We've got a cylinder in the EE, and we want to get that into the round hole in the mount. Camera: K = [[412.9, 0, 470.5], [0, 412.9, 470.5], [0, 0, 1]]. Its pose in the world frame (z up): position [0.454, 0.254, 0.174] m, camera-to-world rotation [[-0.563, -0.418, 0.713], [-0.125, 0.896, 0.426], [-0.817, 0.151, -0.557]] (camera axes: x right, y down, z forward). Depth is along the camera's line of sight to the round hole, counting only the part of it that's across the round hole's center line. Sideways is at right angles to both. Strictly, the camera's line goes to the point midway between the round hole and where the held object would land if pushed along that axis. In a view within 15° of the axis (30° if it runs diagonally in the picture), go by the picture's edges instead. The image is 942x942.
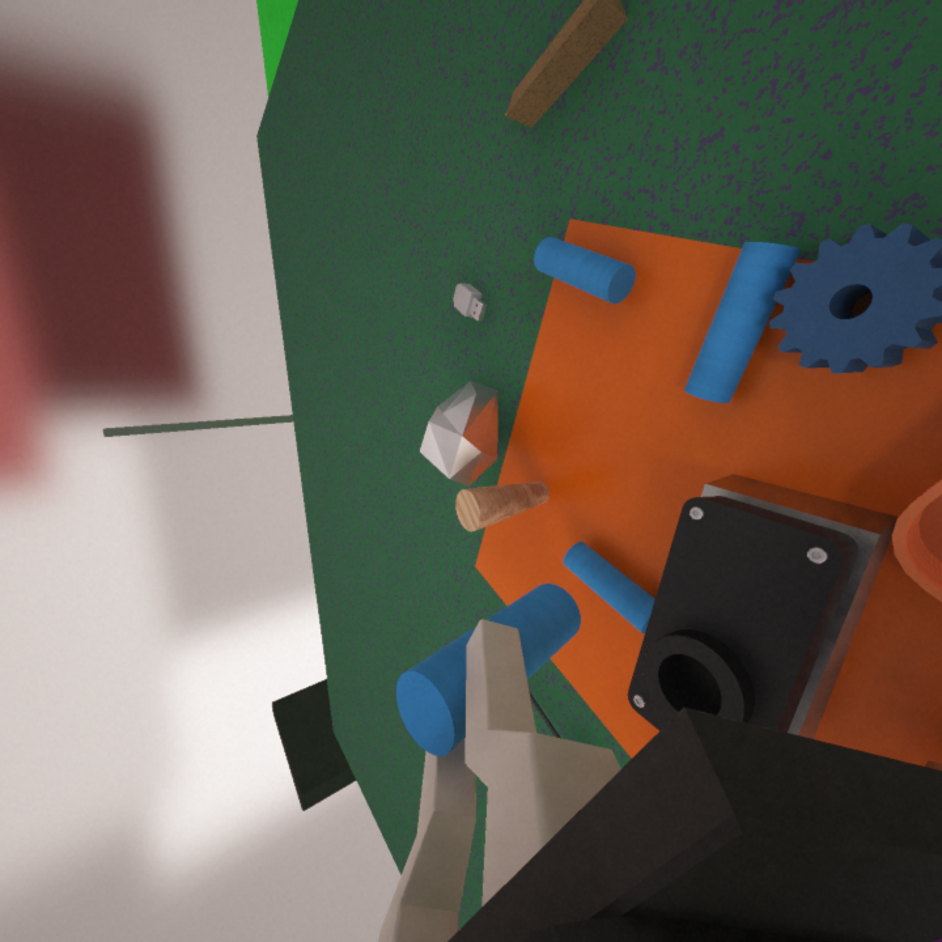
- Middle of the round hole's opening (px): (688, 686)
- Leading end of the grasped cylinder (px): (554, 611)
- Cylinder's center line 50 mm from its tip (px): (438, 701)
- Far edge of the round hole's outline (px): (663, 694)
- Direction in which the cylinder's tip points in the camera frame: [0.65, -0.13, 0.75]
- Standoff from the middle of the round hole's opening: 44.5 mm
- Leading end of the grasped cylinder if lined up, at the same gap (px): (607, 736)
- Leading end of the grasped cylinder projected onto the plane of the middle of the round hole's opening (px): (635, 588)
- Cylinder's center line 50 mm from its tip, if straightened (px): (408, 652)

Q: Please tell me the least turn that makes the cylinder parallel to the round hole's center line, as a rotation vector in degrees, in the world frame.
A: [3, 14, 2]

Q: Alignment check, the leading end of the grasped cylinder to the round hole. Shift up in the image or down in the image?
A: Down

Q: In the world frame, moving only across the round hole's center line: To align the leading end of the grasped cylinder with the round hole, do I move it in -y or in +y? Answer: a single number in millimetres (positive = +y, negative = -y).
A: +17.3

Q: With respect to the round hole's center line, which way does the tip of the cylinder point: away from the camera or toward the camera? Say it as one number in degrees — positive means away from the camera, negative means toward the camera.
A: +5

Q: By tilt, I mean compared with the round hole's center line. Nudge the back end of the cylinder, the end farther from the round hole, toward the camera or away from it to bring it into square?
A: Away from it

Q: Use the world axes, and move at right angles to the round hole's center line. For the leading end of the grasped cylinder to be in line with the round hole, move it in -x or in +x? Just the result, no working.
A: -x

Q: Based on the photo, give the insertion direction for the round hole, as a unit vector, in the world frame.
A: [-0.03, 0.17, -0.99]
